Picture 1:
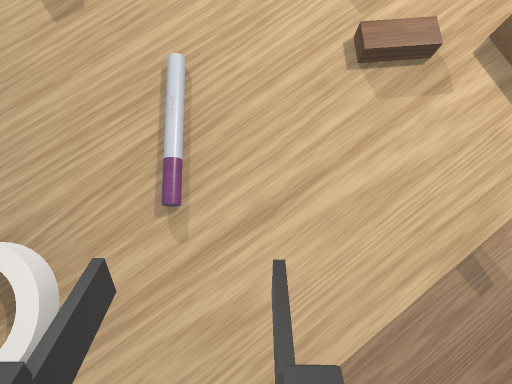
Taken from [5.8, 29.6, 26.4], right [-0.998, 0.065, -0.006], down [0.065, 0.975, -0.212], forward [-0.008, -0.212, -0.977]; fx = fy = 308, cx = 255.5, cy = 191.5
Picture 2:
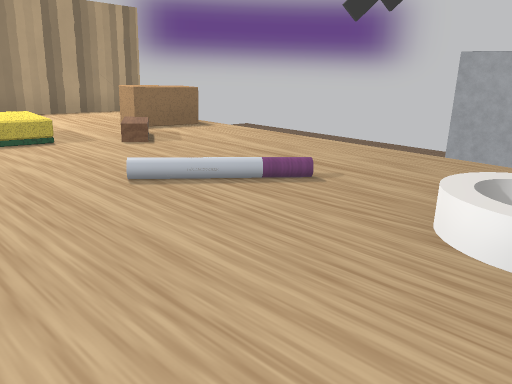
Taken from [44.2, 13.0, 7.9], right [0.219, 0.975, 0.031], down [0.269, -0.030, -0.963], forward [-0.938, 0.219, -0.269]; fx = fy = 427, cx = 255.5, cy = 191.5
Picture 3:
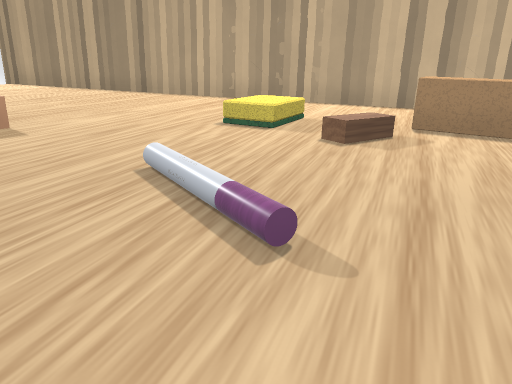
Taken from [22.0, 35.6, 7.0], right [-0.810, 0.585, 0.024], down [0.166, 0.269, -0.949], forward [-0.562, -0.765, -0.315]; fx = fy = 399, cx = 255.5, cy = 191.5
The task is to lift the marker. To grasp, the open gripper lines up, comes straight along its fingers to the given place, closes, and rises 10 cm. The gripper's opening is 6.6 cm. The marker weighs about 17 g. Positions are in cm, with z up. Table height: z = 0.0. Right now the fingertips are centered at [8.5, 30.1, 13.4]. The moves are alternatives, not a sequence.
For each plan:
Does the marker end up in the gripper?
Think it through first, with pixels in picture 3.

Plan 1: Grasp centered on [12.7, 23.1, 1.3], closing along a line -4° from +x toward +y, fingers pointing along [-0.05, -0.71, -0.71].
Open fingertips: [183, 218] and [320, 192]
Their height above the table: 1.3 cm
Way in: clear.
The fingers overlap it by 1.4 cm from their tips.
Width at the pads: 1.5 cm
Once gripped, the pads press on it head-on.
Weight: about 17 g
Center of mass: [201, 181]
The pads can hold that.
Answer: Yes

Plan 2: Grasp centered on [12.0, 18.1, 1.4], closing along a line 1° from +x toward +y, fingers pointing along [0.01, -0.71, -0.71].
Open fingertips: [152, 181] and [262, 163]
Their height above the table: 1.4 cm
Way in: clear.
The fingers overlap it by 1.3 cm from their tips.
Width at the pads: 1.5 cm
Once gripped, the pads press on it head-on.
Weight: about 17 g
Center of mass: [201, 181]
The pads can hold that.
Answer: Yes

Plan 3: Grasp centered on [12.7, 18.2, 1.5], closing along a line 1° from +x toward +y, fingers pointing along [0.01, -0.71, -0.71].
Open fingertips: [138, 181] and [253, 163]
Their height above the table: 1.5 cm
Way in: clear.
The fingers overlap it by 1.2 cm from their tips.
Width at the pads: 1.5 cm
Once gripped, the pads press on it about 5° from head-on.
Weight: about 17 g
Center of mass: [201, 181]
The pads can hold that.
Answer: Yes

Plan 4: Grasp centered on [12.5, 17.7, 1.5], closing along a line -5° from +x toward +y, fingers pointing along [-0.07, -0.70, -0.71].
Open fingertips: [137, 176] and [255, 162]
Their height above the table: 1.5 cm
Way in: clear.
The fingers overlap it by 1.1 cm from their tips.
Width at the pads: 1.5 cm
Once gripped, the pads press on it head-on.
Weight: about 17 g
Center of mass: [201, 181]
The pads can hold that.
Answer: Yes

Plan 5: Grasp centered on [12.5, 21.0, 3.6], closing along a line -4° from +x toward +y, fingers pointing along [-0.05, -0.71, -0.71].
Open fingertips: [162, 146] and [295, 134]
Their height above the table: 3.6 cm
Way in: clear.
Between the pads: nothing. They close 1.8 cm to the side of it.
Answer: No

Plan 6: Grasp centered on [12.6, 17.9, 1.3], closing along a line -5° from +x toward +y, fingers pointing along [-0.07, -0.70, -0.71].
Open fingertips: [137, 181] and [256, 166]
Their height above the table: 1.3 cm
Way in: clear.
The fingers overlap it by 1.4 cm from their tips.
Width at the pads: 1.5 cm
Once gripped, the pads press on it head-on.
Weight: about 17 g
Center of mass: [201, 181]
The pads can hold that.
Answer: Yes
